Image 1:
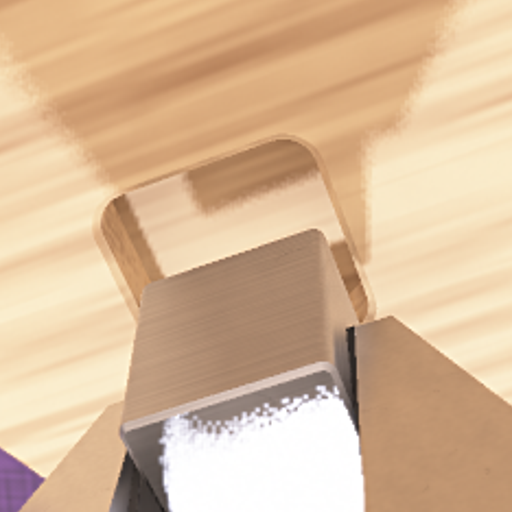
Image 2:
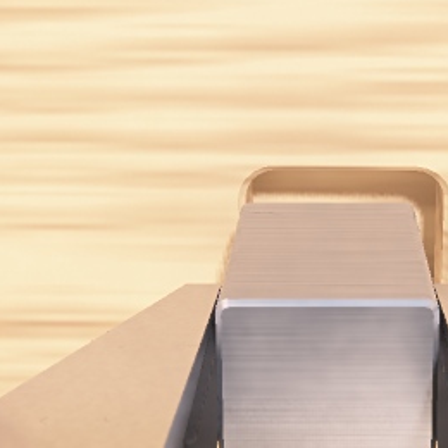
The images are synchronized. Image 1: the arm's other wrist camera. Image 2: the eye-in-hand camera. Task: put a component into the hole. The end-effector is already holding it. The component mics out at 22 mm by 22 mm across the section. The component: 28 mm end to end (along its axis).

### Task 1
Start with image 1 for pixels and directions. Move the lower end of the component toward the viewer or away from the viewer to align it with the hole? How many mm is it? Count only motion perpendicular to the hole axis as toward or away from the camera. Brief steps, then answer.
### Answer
Image 1: leading end at (263, 331), hole at (236, 269)
Image 2: leading end at (327, 282), hole at (344, 265)
Let g be the gap along the axis, d the offset away from image 1's camera, and s the offset to the right in image 1
s ≈ 3.4 mm
In image 1 it looks 7.1 mm out along the axis: 0.44 g + 0.9 d - 0.02 s = 7.1
In image 2 it looks 2.1 mm out along the axis: 0.45 g - 0.82 d - 0.36 s = 2.1
Solving: g = 11.6 mm, d = 2.3 mm
Final answer: Toward, 2.3 mm
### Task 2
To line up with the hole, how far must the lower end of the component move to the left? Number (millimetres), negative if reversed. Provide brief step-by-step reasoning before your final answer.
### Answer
Leading end at (263, 331), hole at (236, 269)
Gap along the axis ≈ 11.6 mm
Pushed straight in, it lands at (263, 287)
Its miss has a component of 27.3 px to the right
Scale that way ≈ 8.02 px/mm
Offset = 27.3 / 8.02 = 3.4 mm
Final answer: 3.4
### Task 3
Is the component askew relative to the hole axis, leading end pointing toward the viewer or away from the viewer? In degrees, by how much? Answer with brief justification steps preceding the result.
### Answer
If it were straight, the component would be seen about 29° from end-on
It's seen about 32° from end-on
Its tail end leans 32 - 29 = 3° away from the viewer, so its leading end points toward the viewer
Final answer: Toward, 3°
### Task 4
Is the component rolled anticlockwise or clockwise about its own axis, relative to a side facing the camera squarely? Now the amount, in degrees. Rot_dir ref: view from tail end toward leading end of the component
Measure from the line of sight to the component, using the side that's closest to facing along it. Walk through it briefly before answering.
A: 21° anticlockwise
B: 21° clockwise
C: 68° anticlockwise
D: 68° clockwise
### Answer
Across its leading end, its midline runs from (181, 358) to (347, 304)
Square to the camera, that would run from (174, 331) to (351, 332)
So it's rolled about 21° anticlockwise
Final answer: A
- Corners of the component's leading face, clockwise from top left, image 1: (145, 287), (317, 229), (375, 374), (214, 424)
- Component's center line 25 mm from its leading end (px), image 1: (262, 462)
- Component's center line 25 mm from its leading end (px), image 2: (327, 387)
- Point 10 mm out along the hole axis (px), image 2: (344, 300)
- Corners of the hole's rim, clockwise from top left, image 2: (244, 172), (445, 173), (440, 354), (248, 352)
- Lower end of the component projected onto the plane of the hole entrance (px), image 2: (328, 242)
